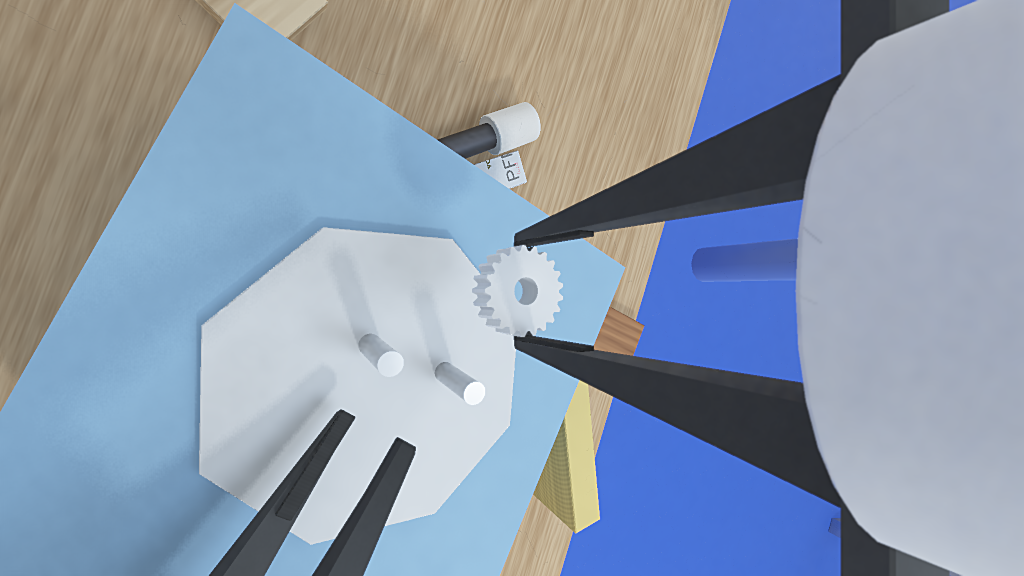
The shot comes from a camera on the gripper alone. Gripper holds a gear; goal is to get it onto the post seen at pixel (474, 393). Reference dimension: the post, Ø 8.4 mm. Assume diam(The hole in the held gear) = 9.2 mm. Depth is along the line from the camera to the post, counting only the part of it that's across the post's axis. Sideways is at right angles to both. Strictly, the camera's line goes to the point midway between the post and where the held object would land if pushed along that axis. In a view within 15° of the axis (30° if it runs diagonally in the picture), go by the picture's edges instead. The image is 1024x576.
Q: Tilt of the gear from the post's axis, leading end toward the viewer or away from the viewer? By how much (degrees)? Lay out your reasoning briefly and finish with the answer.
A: Leading end at (511, 291)
10 mm back along its center line: (526, 291)
If it were straight, that would be at (526, 294)
The difference has a component of 1.5 px toward the viewer
At about 2.58 px/mm, that's 1.5 / 2.58 = 0.6 mm
Its back end leans asin(0.6 / 10) = 3° that way, so its leading end points away from the viewer
Final answer: 3 degrees away
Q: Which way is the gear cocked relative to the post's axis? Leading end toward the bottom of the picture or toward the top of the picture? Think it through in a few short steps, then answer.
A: Leading end at (511, 291)
10 mm back along its center line: (526, 291)
If it were straight, that would be at (526, 294)
The difference has a component of 2.9 px toward the top of the picture
At about 3.02 px/mm, that's 2.9 / 3.02 = 1.0 mm
Its back end leans asin(1.0 / 10) = 6° that way, so its leading end points toward the bottom of the picture
Final answer: Down
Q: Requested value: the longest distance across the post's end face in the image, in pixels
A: 24
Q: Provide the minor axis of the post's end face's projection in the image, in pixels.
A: 20
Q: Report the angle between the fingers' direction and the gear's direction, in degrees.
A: 0
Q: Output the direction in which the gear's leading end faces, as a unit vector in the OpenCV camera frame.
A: [-0.50, 0.00, 0.86]
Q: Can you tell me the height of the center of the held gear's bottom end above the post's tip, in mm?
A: 6.7
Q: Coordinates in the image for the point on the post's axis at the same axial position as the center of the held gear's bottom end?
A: (483, 399)
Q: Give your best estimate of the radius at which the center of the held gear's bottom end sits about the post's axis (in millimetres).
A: 38.7
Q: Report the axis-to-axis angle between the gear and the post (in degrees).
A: 6
